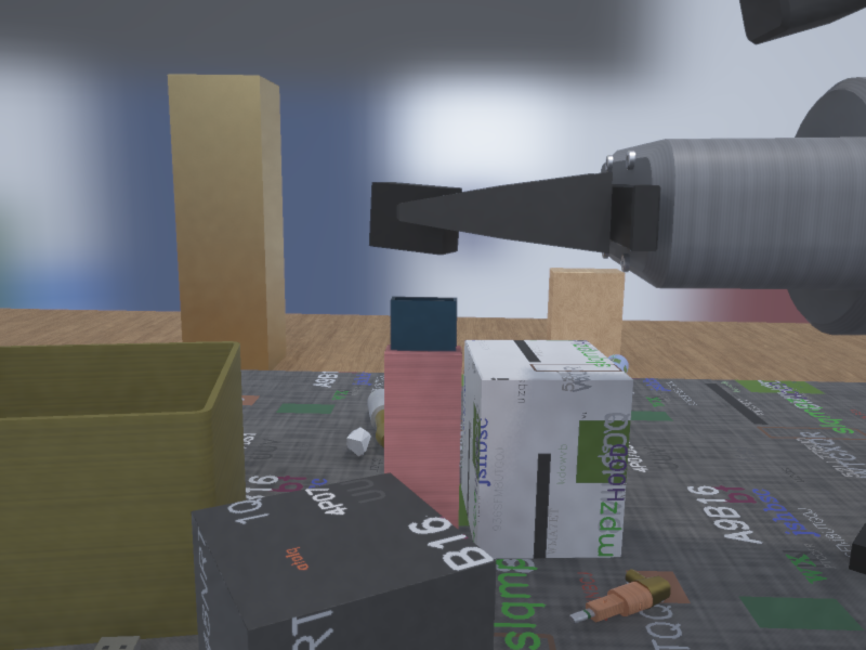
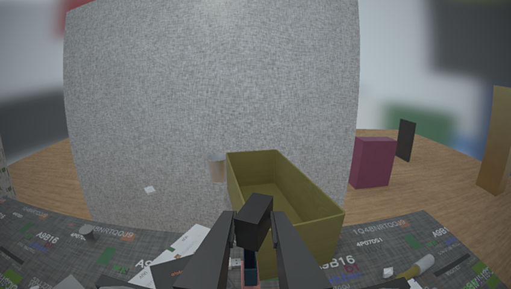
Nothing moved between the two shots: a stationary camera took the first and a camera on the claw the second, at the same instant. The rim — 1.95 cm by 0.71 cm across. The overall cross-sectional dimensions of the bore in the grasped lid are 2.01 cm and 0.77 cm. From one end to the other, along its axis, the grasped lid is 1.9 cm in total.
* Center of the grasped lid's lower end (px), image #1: (413, 249)
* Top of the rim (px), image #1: (424, 298)
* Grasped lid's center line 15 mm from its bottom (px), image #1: (416, 197)
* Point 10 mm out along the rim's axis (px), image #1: (424, 265)
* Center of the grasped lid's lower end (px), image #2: (255, 234)
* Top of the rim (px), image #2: (249, 257)
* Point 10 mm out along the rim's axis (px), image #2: (249, 244)
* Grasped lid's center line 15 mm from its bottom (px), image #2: (255, 212)
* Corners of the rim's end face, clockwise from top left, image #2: (243, 245), (255, 245), (257, 270), (243, 270)
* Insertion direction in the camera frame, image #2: [-0.01, 0.96, 0.28]
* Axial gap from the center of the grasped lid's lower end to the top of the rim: 14 mm
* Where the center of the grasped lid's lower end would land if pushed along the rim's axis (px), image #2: (255, 252)
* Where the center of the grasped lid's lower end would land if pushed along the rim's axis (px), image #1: (412, 296)

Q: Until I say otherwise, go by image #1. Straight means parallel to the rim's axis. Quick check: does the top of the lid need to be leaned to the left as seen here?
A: Yes.

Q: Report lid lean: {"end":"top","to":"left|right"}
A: {"end":"top","to":"right"}

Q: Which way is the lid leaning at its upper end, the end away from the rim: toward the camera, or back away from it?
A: Toward the camera

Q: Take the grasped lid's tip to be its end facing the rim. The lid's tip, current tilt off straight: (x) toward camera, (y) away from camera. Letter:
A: y

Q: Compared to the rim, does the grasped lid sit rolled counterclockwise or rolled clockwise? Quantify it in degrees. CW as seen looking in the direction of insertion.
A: Clockwise, 24 degrees

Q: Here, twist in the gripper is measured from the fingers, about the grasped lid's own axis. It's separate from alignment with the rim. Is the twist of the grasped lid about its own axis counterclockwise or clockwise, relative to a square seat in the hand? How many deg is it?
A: Clockwise, 21 degrees

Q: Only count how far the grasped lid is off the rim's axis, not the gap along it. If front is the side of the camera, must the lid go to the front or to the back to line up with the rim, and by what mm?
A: To the front, 3 mm.

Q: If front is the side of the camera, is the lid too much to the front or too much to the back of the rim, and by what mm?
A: Too much to the back, 3 mm.

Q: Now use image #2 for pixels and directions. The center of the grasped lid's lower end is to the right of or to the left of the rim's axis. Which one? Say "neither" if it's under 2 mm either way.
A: Right

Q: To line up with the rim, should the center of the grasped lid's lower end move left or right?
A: Left
